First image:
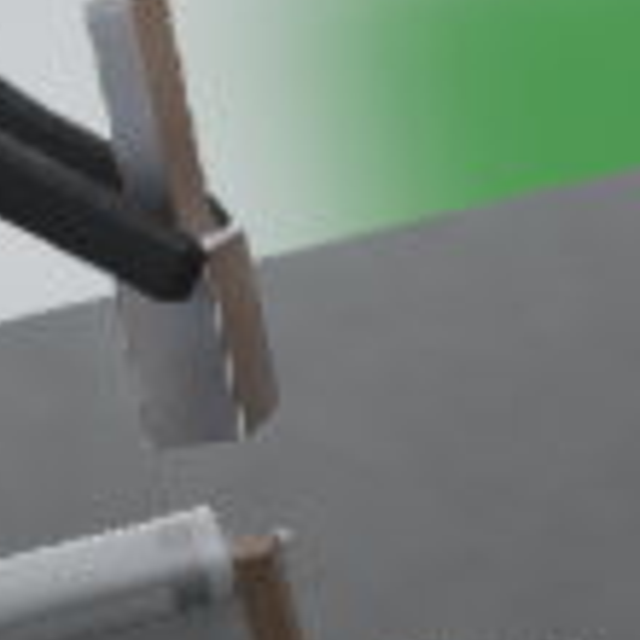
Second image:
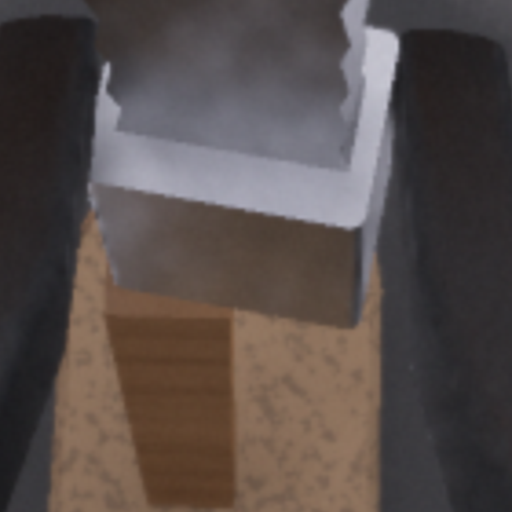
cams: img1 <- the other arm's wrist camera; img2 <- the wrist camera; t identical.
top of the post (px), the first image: (254,545)
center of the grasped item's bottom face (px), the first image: (216,428)
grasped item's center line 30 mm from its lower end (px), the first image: (142,79)
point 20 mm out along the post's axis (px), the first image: (202,331)
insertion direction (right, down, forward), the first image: [0.18, 0.90, 0.39]
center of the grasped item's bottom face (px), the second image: (253,223)
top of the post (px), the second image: (167,284)
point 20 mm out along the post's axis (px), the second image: (154,172)
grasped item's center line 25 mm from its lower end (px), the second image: (233,25)
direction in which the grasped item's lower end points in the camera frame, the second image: [0.02, 0.37, 0.93]
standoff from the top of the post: 12.2 mm
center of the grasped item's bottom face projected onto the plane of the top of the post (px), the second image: (252,287)
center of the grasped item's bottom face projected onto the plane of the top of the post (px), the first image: (249,559)
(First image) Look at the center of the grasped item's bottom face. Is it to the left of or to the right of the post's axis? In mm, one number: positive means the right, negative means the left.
-0.8
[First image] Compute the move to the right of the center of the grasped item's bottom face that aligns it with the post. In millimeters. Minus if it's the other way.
0.8
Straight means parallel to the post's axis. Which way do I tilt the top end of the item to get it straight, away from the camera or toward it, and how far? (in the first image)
Toward the camera, 1.7 degrees
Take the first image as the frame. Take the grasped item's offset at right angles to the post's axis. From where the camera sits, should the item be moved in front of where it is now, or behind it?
behind
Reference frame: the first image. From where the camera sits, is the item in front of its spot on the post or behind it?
in front
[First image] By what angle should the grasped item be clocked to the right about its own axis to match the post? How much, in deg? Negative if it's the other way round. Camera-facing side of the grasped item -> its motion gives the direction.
9.5
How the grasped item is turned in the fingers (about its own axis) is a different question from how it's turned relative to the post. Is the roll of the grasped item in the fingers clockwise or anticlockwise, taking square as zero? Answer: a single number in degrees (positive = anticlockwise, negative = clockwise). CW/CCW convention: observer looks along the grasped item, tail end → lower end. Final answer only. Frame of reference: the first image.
-9.5
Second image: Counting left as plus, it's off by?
-4.5 mm
